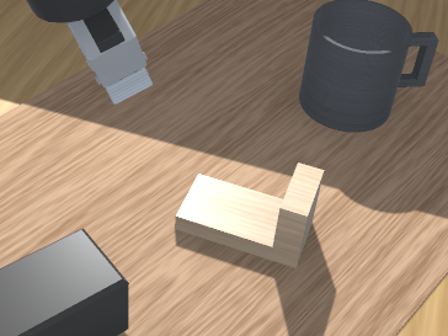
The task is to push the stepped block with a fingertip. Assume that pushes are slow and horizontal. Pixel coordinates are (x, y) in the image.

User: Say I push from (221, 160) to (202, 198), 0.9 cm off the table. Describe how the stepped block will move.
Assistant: It slides, and turns counterclockwise by about 30° (seen from above).

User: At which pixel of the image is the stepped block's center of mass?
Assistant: (264, 215)

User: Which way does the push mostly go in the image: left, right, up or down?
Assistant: down
